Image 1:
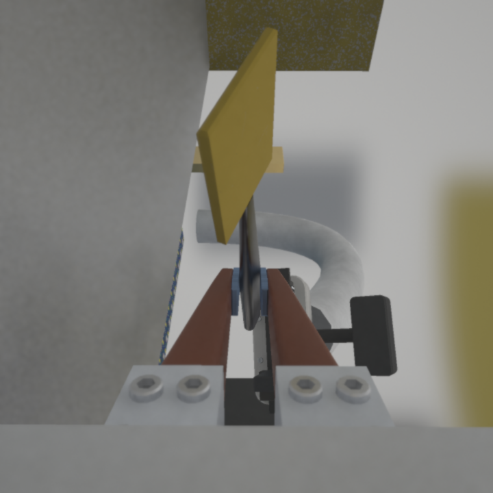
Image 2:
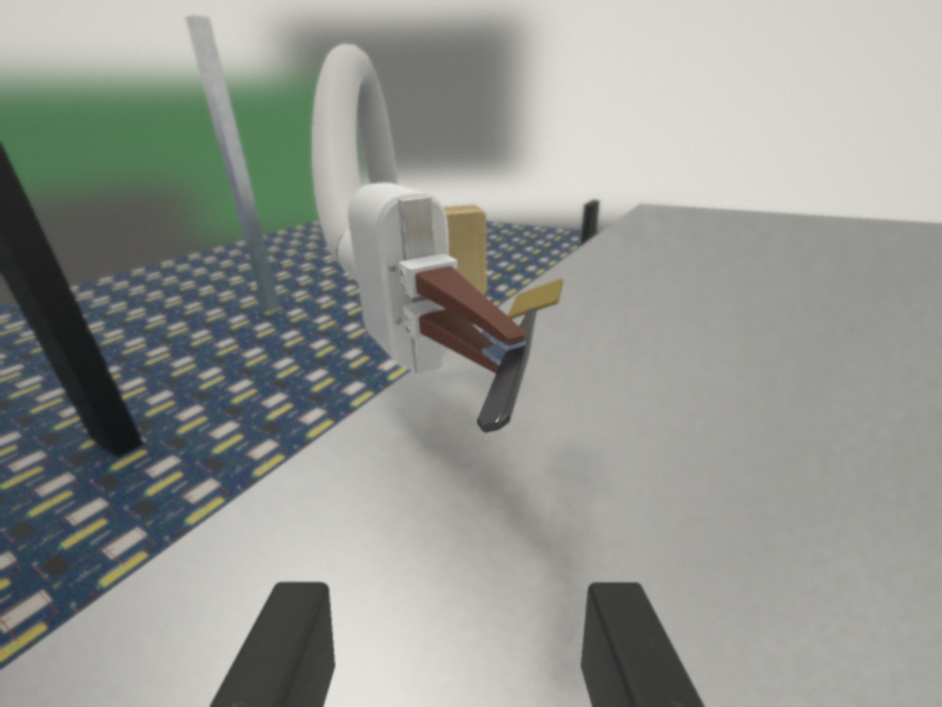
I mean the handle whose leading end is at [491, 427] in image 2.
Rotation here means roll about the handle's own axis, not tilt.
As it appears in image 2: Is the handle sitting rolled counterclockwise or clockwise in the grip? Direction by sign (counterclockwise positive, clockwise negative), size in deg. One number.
24
